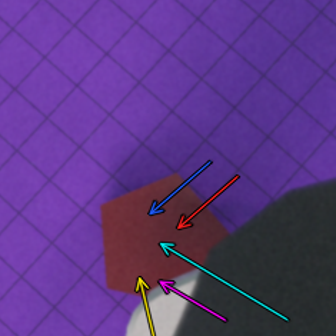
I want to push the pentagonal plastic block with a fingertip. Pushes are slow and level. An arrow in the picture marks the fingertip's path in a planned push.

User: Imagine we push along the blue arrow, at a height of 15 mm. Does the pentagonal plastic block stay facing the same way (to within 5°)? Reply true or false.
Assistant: false
